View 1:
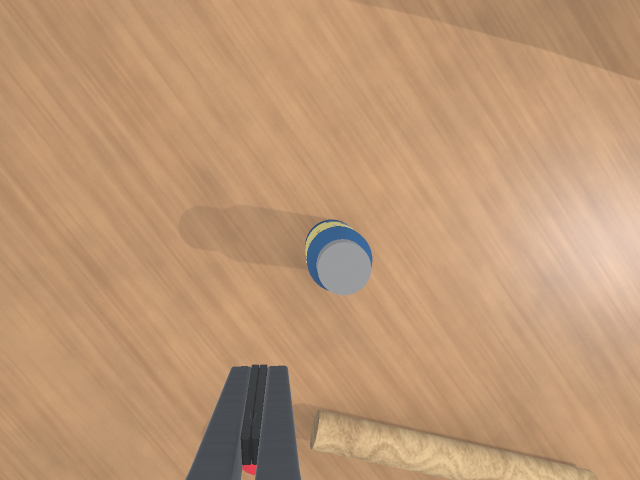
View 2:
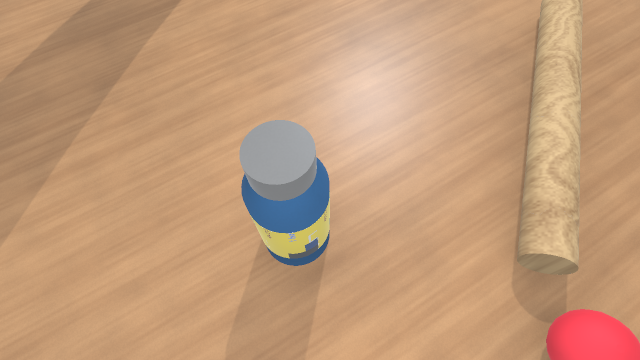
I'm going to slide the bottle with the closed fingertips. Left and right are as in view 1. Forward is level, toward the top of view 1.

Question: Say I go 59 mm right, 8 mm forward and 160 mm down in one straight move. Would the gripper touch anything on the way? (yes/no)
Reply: yes
